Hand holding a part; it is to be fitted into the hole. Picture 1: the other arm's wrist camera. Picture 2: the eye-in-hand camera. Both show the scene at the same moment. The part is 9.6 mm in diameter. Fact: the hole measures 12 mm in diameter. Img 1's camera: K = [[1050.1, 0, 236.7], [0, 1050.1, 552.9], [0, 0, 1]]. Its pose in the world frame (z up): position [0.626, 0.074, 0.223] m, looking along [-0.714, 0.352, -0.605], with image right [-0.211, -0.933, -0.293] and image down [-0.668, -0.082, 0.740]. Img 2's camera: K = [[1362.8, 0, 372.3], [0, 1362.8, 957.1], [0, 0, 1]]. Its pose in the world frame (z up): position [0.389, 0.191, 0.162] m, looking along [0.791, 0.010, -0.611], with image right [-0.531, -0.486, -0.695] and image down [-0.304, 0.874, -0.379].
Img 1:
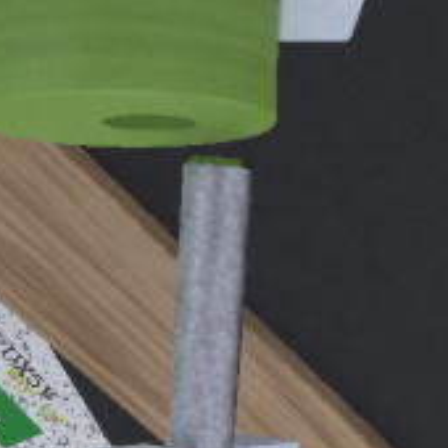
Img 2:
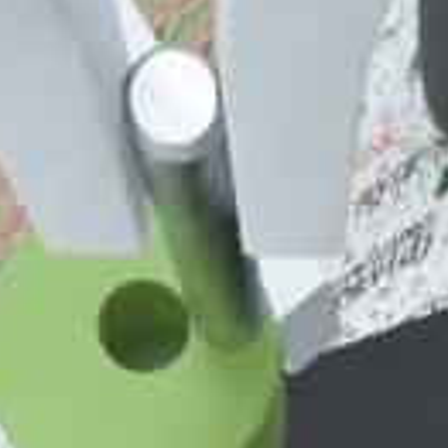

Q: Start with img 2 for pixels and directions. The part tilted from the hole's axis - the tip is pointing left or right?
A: Right
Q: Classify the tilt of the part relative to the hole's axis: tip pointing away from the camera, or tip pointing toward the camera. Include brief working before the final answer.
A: Tip at (229, 315)
50 mm back along its center line: (182, 133)
If it were straight, that would be at (185, 69)
The difference has a component of 59.1 px toward the camera
At about 11.22 px/mm, that's 59.1 / 11.22 = 5.3 mm
Its rear end leans asin(5.3 / 50) = 6° that way, so its tip points away from the camera
Answer: Away
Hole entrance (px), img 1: (149, 123)
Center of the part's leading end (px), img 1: (219, 158)
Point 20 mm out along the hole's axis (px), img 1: (152, 286)
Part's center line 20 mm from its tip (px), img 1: (209, 311)
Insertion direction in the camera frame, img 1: [0.00, -0.97, -0.23]
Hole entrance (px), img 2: (143, 326)
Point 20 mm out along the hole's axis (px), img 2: (119, 250)
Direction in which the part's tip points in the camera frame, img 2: [-0.02, -0.14, 0.99]
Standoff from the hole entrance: 3.3 mm
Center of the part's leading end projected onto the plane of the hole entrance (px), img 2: (231, 326)
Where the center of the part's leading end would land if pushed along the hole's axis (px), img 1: (219, 132)
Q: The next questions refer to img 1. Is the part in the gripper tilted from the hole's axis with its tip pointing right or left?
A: Right
